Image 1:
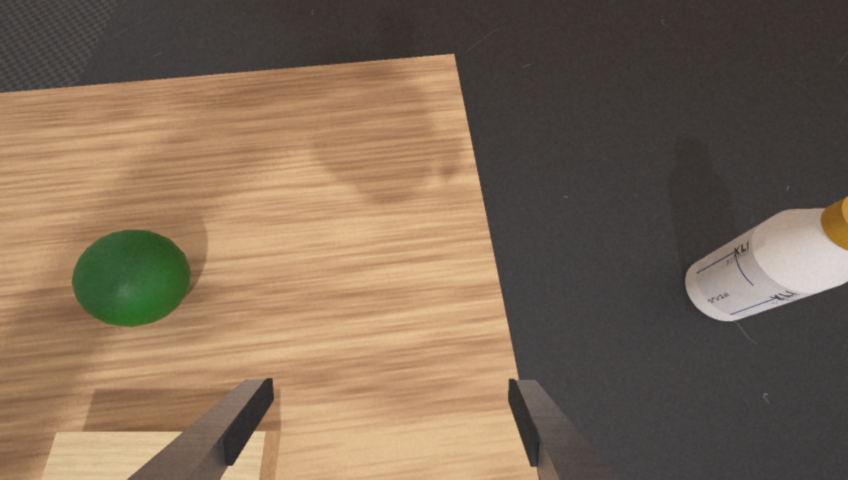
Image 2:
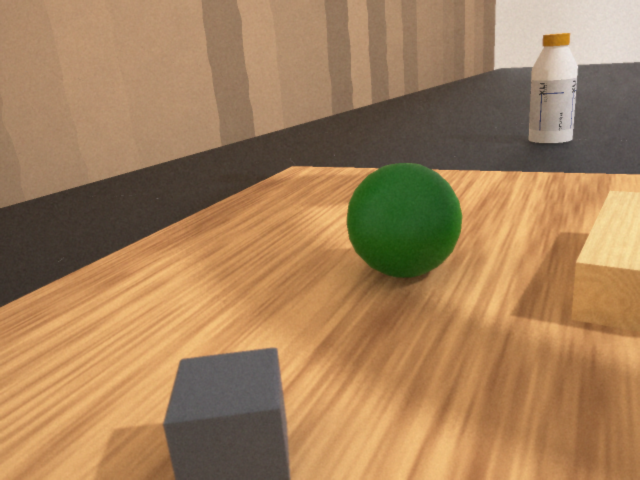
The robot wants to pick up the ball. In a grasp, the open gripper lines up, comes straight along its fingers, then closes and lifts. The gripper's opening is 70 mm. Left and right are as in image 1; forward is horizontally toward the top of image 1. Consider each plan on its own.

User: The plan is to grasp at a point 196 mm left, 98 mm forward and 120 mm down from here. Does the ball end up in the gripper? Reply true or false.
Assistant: false

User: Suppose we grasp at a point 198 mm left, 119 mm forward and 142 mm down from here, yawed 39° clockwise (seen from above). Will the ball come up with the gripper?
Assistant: No.
